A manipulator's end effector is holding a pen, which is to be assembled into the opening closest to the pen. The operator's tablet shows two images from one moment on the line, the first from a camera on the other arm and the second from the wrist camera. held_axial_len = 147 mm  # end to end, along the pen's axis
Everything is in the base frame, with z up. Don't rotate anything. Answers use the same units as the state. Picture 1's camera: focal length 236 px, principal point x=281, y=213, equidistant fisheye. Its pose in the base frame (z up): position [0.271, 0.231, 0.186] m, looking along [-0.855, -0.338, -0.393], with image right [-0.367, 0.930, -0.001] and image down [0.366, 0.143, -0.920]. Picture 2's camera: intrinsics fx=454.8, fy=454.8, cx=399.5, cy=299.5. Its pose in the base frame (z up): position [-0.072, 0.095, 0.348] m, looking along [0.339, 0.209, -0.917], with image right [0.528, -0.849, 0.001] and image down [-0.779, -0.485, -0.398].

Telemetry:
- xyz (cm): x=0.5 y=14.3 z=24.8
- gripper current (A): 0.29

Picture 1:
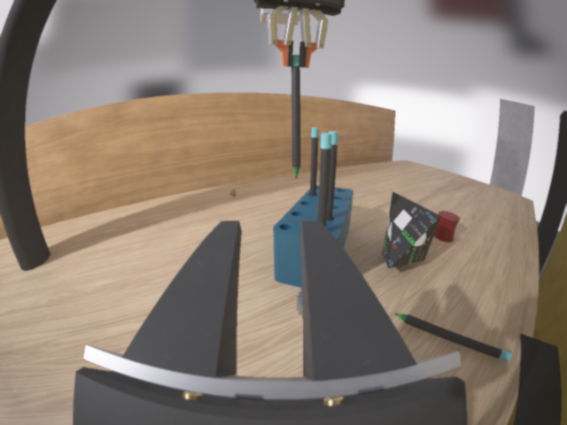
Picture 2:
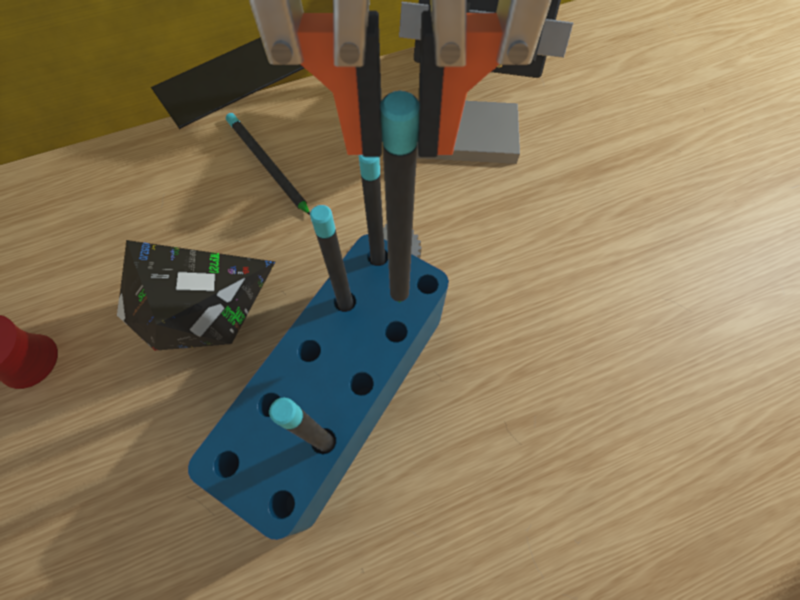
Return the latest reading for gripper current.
0.29 A
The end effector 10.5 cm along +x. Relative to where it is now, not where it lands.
x=10.5 y=0.0 z=0.0
